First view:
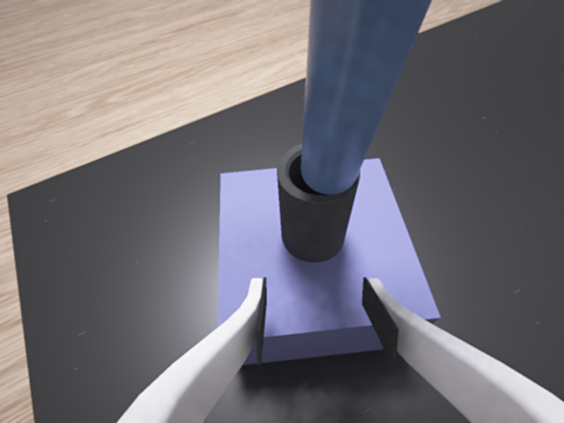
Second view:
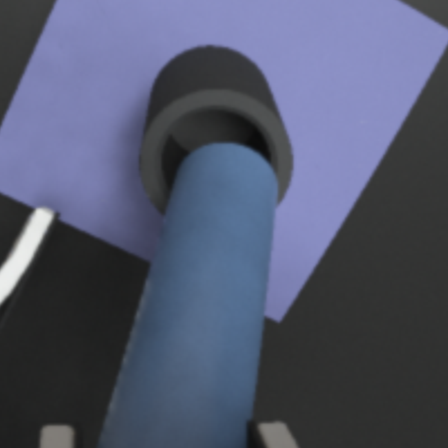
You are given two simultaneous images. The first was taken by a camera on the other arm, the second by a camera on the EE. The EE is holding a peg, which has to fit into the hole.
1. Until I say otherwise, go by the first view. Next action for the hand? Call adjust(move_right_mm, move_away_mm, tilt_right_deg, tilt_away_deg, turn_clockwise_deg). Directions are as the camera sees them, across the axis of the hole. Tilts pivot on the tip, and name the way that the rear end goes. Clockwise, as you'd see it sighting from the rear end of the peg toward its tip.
adjust(-5.2, 2.0, -2, 15, 0)
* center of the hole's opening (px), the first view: (318, 169)
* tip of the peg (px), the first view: (329, 168)
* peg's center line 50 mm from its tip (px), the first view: (346, 95)
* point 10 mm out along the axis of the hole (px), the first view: (319, 154)
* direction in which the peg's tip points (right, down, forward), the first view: [0.03, 0.35, 0.94]
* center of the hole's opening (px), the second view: (216, 165)
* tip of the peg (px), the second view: (226, 187)
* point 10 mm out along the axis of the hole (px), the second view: (217, 178)
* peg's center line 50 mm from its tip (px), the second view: (201, 314)
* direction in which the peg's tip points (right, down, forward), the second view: [0.24, -0.60, 0.76]
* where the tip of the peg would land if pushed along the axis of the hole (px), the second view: (225, 182)
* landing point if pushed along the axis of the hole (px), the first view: (328, 173)

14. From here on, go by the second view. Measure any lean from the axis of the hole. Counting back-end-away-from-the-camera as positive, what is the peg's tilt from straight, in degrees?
11.9 degrees

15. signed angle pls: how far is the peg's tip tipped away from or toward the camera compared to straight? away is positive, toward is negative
-11.9°

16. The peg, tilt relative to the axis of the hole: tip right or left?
right

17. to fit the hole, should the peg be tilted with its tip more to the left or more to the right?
left
